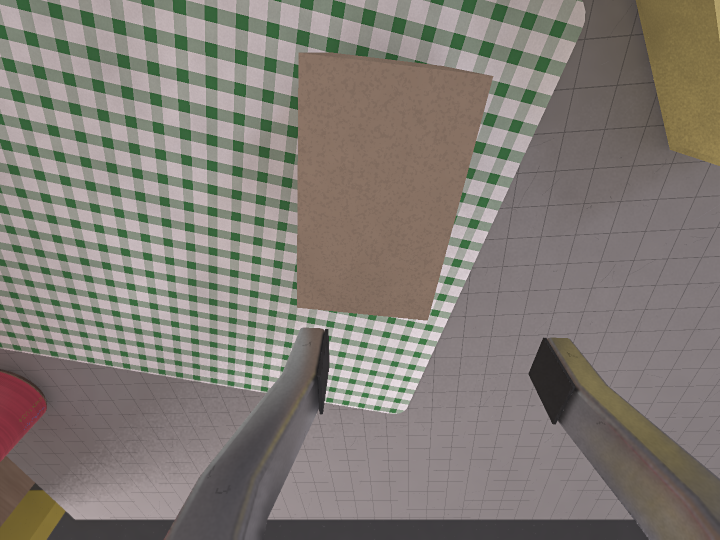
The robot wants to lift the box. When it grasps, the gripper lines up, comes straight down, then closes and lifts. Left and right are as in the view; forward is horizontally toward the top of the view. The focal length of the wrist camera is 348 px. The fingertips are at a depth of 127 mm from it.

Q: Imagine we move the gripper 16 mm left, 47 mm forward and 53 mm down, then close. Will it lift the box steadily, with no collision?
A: Yes.

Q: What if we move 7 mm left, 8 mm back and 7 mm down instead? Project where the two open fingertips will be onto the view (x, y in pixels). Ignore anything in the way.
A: (314, 350) and (505, 358)

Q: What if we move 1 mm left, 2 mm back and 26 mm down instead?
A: (332, 307) and (506, 314)

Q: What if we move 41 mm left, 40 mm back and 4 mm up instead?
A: (236, 420) and (414, 428)

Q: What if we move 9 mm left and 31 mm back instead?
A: (311, 402) and (492, 410)

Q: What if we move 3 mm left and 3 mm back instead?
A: (320, 353) and (523, 362)

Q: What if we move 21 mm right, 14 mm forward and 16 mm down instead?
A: (385, 292) and (583, 300)

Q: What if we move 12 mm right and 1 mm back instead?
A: (361, 351) and (566, 359)

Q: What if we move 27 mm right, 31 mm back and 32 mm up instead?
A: (402, 486) and (629, 497)
